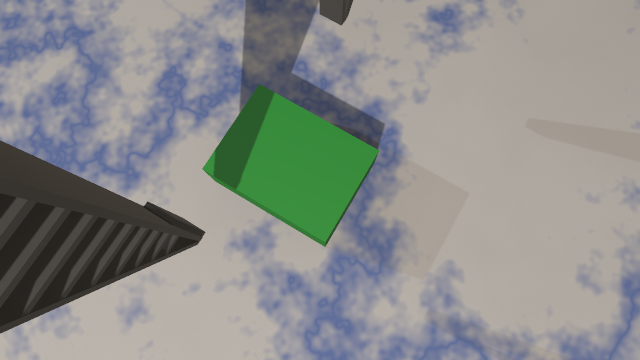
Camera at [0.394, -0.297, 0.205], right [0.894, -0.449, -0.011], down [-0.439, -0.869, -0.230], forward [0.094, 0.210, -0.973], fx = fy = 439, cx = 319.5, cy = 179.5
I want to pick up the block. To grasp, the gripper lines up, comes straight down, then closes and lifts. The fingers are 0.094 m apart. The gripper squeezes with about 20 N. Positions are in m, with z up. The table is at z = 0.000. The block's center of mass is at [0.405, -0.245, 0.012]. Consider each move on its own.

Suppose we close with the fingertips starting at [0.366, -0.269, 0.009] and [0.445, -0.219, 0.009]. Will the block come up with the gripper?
Yes

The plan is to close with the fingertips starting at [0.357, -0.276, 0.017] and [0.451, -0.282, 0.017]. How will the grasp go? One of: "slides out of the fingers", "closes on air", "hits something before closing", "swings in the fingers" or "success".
slides out of the fingers

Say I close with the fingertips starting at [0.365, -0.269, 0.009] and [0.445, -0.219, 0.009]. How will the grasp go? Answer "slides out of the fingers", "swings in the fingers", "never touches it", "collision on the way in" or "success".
success

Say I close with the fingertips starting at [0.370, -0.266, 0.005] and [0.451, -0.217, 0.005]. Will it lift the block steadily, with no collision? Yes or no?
Yes

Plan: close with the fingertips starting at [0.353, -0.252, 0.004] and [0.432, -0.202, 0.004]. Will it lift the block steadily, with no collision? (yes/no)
yes

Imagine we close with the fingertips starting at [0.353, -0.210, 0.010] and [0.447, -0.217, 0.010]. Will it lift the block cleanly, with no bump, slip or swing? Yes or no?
No

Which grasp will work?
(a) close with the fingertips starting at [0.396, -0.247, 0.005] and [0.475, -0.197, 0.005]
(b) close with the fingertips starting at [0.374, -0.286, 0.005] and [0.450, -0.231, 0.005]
(b)

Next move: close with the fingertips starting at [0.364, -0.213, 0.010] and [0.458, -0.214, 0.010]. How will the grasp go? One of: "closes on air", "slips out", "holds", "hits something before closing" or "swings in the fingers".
slips out

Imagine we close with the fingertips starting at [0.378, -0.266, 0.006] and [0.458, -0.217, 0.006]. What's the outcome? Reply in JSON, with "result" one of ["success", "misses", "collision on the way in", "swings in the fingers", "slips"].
{"result": "success"}
